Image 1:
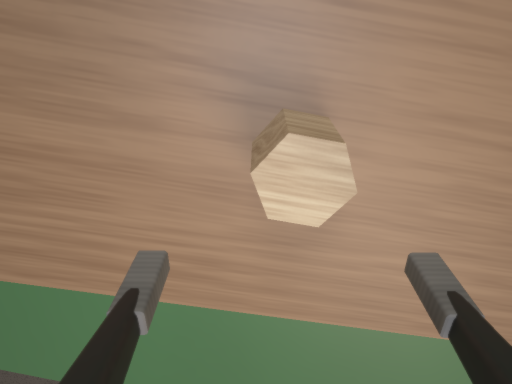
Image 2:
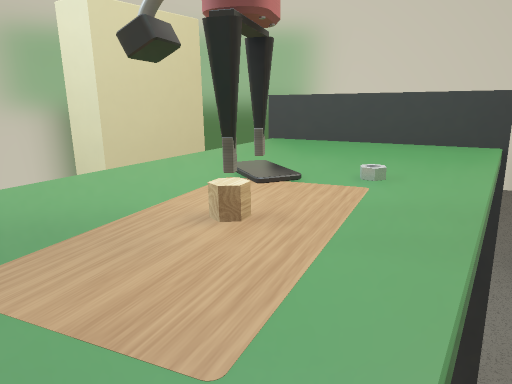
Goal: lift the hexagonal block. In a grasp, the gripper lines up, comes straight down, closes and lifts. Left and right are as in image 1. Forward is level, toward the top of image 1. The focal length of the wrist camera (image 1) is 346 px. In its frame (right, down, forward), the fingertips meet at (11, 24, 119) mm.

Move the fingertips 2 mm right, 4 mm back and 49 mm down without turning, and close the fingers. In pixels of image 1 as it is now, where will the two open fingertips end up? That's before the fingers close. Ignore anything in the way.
(199, 200) and (370, 201)

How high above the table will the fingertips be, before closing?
5 mm

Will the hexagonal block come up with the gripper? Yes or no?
No
